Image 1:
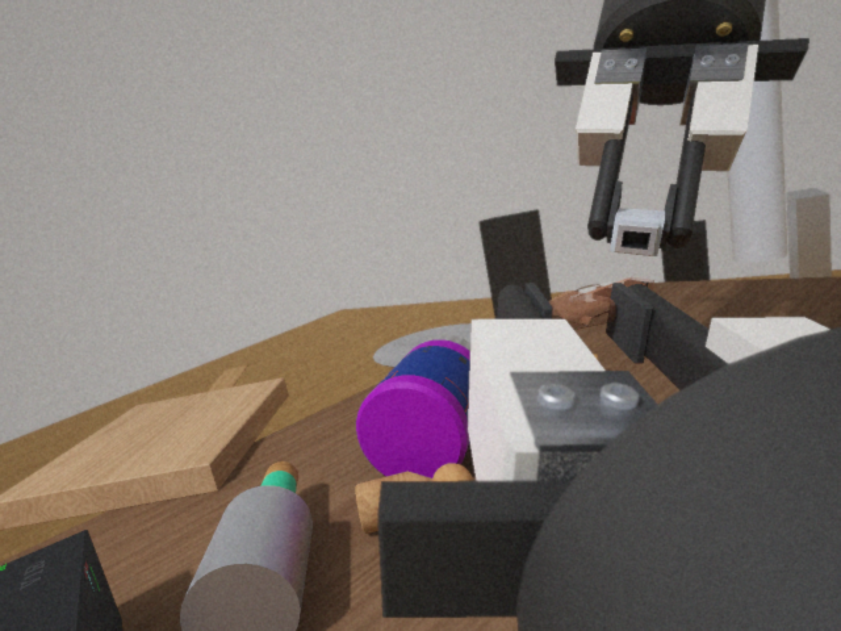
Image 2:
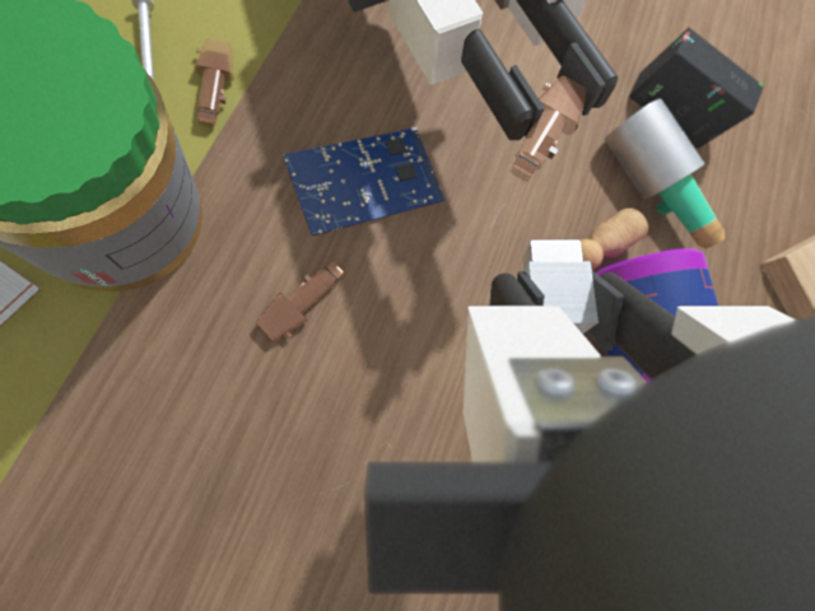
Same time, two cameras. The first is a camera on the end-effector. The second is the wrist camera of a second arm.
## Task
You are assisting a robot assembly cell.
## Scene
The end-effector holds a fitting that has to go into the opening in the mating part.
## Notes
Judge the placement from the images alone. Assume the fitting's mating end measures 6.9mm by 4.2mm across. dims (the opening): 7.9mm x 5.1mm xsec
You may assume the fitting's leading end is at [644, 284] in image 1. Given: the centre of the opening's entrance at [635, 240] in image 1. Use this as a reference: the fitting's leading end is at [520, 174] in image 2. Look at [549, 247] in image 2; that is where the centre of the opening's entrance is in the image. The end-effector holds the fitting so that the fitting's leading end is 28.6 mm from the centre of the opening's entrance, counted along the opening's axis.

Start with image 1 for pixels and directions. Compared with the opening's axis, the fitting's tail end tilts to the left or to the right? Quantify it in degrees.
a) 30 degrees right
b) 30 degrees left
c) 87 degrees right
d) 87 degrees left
b
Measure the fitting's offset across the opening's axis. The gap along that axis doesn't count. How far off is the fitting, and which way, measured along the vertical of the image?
6.6 mm toward the bottom
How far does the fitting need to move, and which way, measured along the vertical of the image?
6.6 mm toward the top
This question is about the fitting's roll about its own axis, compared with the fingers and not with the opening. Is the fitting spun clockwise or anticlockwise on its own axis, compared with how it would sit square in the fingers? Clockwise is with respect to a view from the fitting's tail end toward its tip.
Anticlockwise
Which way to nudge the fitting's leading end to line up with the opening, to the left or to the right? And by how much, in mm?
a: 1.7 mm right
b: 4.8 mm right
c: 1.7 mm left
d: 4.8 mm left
d
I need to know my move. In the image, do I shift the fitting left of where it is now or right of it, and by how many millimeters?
Left of it, 4.8 mm
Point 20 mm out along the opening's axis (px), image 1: [632, 254]
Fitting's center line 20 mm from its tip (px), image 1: [602, 300]
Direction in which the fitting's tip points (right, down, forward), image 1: [0.82, -0.26, 0.51]
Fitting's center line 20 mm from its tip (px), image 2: [546, 130]
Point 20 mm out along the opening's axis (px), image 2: [543, 186]
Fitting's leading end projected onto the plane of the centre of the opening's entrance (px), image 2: [527, 257]
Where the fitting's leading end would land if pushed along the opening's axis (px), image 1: [647, 260]
